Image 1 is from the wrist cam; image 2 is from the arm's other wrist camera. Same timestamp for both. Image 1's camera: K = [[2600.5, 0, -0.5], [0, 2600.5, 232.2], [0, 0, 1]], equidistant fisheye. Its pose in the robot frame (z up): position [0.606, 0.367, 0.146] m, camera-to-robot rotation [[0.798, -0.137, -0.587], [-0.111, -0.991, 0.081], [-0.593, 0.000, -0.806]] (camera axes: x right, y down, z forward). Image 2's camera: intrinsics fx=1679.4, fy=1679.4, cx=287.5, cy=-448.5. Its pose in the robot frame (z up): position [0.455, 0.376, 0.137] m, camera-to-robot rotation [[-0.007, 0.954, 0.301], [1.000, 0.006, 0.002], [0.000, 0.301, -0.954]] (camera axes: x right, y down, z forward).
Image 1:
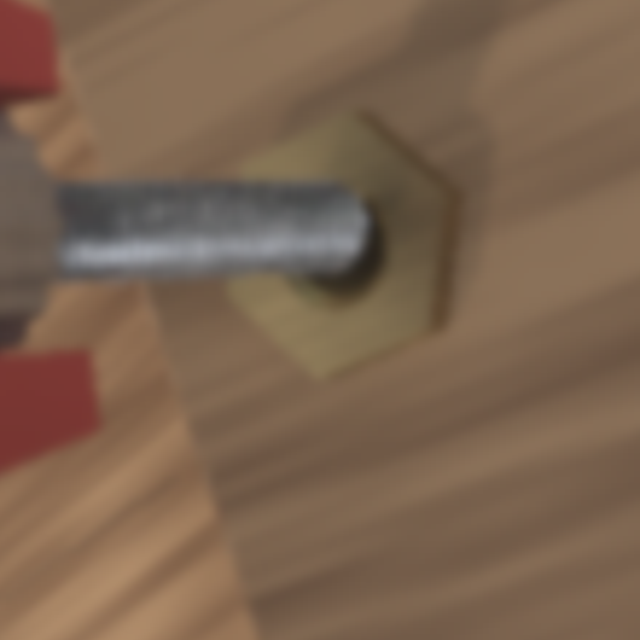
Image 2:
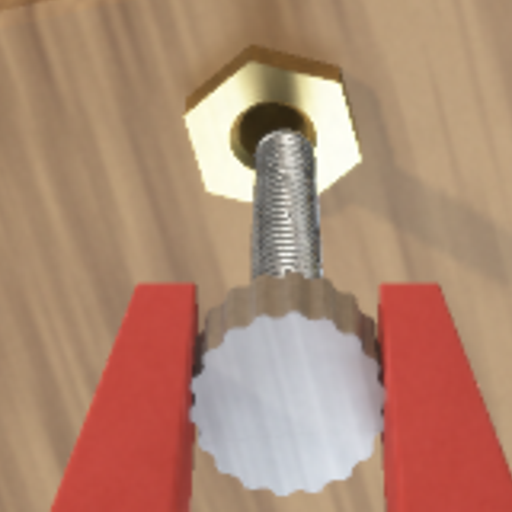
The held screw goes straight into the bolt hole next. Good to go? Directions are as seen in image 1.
No. Swing the held screw's rear end 10° toward the viewer, pivoting on its tip. Shift the held screw 1.1 mm toward the bottom of the picture and 0.6 mm away from the viewer. Then slide it straight in.
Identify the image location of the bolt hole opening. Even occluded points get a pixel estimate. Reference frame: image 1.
(333, 245)
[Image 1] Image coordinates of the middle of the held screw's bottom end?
(331, 225)
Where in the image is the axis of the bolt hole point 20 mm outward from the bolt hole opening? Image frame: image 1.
(126, 247)
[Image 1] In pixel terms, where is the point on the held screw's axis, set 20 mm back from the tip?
(64, 231)
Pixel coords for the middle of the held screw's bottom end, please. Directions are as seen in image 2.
(285, 157)
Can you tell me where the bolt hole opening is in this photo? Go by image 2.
(272, 138)
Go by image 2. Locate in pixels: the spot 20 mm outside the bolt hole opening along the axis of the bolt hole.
(270, 326)
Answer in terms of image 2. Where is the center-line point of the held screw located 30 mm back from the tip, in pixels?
(288, 399)
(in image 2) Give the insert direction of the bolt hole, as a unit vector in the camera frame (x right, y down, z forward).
[0.00, -0.30, 0.95]
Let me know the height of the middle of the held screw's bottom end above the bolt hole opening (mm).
1.4 mm
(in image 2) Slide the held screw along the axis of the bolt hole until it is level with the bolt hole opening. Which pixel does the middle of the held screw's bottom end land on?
(285, 146)
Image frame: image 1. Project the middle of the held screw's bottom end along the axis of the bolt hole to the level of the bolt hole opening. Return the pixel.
(343, 225)
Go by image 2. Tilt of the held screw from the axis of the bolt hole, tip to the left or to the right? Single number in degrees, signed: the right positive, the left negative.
0
